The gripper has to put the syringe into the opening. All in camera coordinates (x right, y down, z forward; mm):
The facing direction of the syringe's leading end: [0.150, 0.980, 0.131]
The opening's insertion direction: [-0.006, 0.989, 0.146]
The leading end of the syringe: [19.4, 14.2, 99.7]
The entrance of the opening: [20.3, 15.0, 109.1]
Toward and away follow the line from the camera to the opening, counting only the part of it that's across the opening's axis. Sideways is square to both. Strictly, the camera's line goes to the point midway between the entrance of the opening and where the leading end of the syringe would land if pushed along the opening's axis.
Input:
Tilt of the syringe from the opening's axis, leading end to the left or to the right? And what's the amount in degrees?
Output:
Right, 9°
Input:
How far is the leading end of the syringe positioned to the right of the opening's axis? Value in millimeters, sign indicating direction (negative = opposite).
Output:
+0.9
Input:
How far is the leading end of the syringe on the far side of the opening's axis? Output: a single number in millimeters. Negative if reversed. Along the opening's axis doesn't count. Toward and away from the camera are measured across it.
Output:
-9.2
